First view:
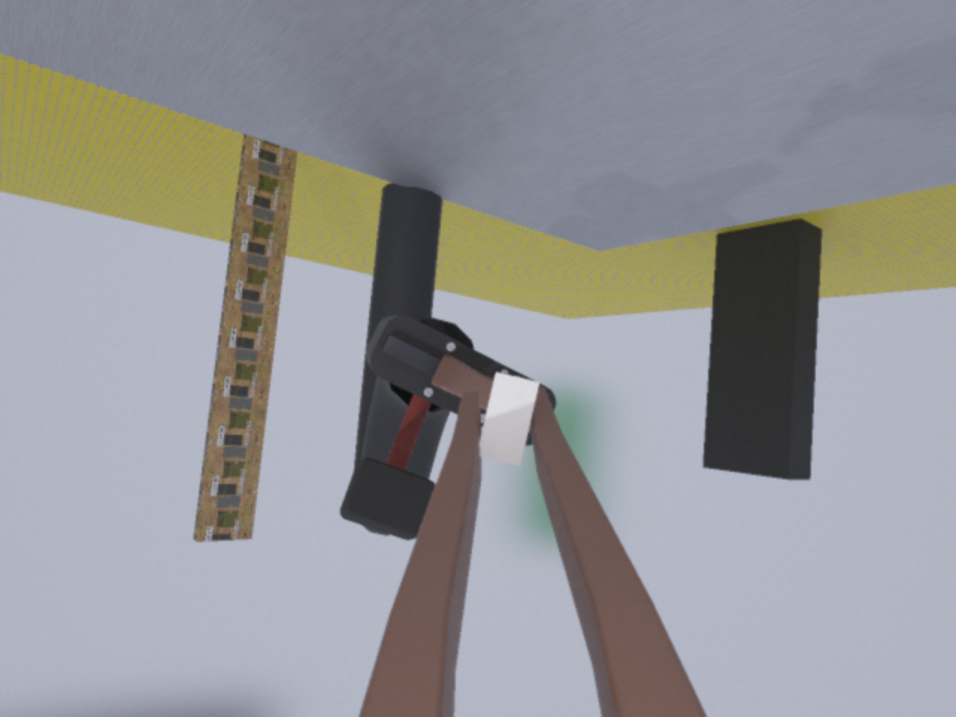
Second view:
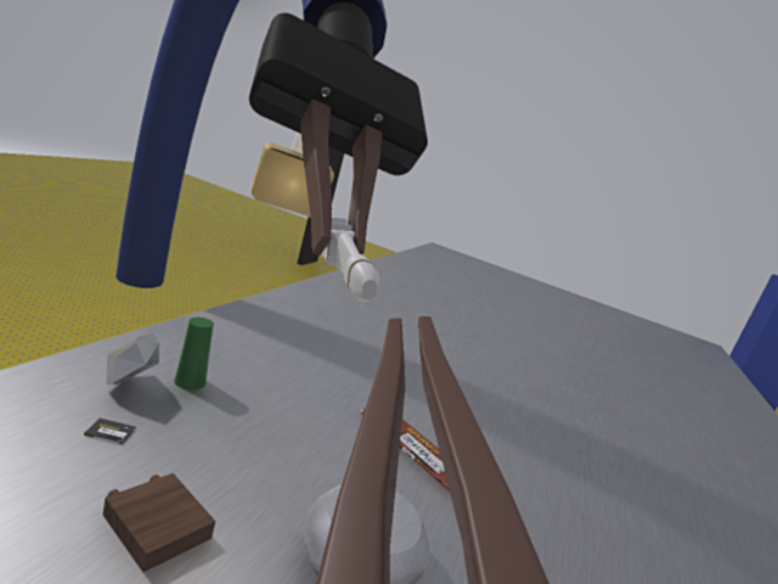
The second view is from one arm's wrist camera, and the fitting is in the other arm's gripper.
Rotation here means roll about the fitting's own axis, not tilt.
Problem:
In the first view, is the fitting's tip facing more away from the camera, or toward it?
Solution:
away
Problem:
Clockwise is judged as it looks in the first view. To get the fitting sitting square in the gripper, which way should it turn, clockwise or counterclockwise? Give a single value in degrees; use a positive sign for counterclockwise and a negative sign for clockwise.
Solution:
17
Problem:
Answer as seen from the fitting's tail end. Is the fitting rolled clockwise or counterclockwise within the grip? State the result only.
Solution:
clockwise
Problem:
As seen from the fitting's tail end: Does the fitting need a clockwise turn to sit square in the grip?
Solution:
no
